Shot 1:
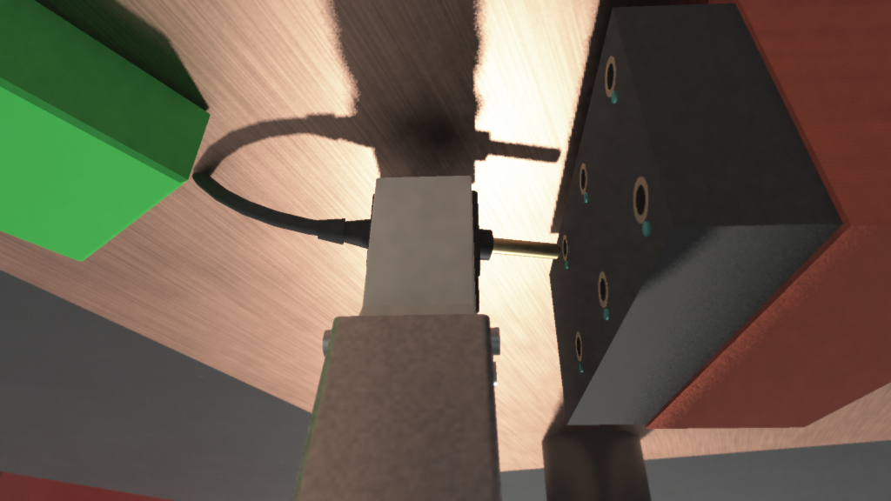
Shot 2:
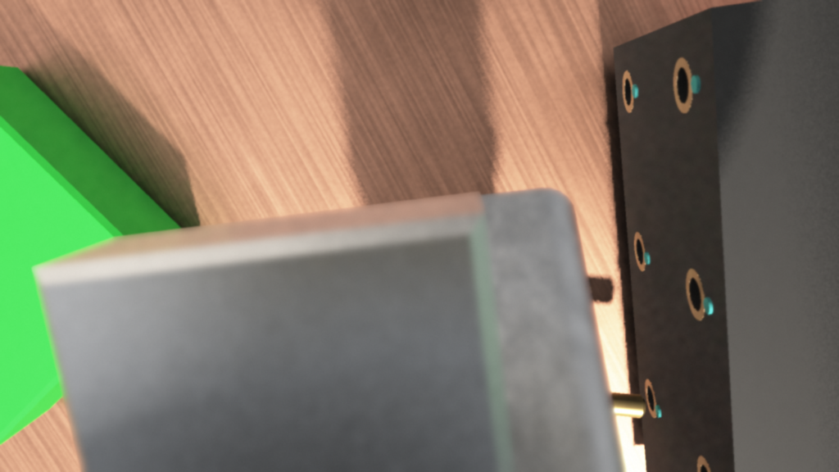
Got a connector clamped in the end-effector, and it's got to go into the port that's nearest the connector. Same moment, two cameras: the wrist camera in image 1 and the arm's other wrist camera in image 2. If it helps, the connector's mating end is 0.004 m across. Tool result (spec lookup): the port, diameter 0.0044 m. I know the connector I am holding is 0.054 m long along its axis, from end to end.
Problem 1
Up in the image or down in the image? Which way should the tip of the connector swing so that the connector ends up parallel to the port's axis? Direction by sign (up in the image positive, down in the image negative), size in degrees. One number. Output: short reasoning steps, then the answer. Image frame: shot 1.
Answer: Tip at (558, 251)
50 mm back along its center line: (359, 233)
If it were straight, that would be at (362, 255)
The difference has a component of 21.8 px up in the image
At about 4.02 px/mm, that's 21.8 / 4.02 = 5.4 mm
Its tail end leans asin(5.4 / 50) = 6° that way, so its tip points down in the image
Final answer: 6

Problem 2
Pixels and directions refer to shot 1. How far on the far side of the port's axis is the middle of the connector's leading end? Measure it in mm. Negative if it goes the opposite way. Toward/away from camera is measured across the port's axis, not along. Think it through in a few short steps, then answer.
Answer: Shot 1: tip at (558, 251), port at (565, 247)
Shot 2: tip at (643, 406), port at (650, 398)
Let g be the gap along the axis, d the offset away from shot 1's camera, and s the offset downward in shot 1
s ≈ 0.9 mm
In shot 1 it looks 1.6 mm out along the axis: 0.98 g + 0.18 d = 1.6
In shot 2 it looks 1.3 mm across the axis (down is positive): 0.52 d + 0.85 s = 1.3
Solving: g = 1.4 mm, d = 1.0 mm
Final answer: 1.0

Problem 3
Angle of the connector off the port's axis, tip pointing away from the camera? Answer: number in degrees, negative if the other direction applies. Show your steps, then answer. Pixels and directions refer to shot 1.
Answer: If it were straight, the connector would be seen about 80° from end-on
It's seen about 70° from end-on
Its tail end leans 80 - 70 = 10° closer to the camera, so its tip points farther from the camera
Final answer: 10
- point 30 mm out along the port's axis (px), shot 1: (446, 250)
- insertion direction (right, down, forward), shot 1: [1.00, -0.02, -0.04]
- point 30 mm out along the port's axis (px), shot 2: (480, 414)
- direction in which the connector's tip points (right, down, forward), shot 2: [1.00, 0.09, -0.04]
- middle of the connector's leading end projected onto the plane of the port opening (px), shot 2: (651, 405)
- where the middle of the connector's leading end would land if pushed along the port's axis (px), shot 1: (564, 251)

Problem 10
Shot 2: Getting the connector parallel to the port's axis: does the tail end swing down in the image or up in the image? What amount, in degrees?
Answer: down, 11°

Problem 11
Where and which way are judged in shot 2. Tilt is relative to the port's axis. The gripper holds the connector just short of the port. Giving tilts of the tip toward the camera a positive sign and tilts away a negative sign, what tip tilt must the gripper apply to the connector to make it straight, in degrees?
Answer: +6°

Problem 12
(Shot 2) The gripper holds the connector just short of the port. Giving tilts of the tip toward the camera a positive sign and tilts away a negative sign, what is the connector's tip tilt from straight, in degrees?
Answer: -6°
